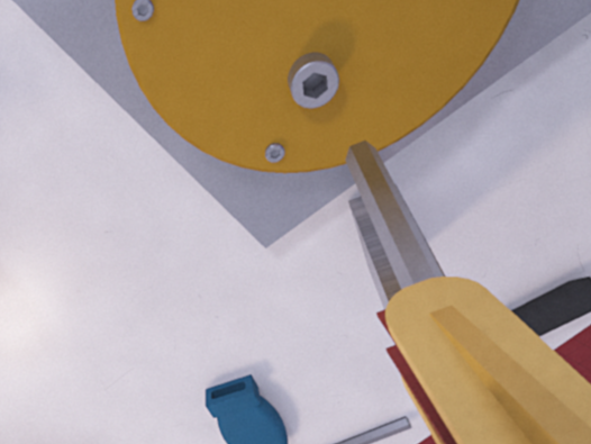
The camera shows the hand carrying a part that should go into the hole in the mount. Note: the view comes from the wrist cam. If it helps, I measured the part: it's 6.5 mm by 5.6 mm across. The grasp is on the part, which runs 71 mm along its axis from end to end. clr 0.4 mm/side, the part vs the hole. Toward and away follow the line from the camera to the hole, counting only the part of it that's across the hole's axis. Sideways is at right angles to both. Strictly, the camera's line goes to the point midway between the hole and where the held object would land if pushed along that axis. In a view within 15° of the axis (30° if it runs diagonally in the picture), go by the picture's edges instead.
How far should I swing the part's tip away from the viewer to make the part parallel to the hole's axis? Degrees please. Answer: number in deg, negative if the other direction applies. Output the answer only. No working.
1
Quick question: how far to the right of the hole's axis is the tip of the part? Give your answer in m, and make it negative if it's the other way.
0.003
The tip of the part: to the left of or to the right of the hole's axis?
right
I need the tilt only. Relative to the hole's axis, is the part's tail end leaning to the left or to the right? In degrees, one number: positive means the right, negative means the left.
0
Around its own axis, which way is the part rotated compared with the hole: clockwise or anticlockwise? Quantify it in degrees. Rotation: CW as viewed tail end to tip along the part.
clockwise, 20°
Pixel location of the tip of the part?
(360, 153)
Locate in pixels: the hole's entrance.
(315, 85)
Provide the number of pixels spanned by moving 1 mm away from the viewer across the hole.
3.5
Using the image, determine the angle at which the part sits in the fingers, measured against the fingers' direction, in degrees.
9°
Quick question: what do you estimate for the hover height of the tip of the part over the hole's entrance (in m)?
0.043 m
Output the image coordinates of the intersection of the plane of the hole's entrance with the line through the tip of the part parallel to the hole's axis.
(326, 83)
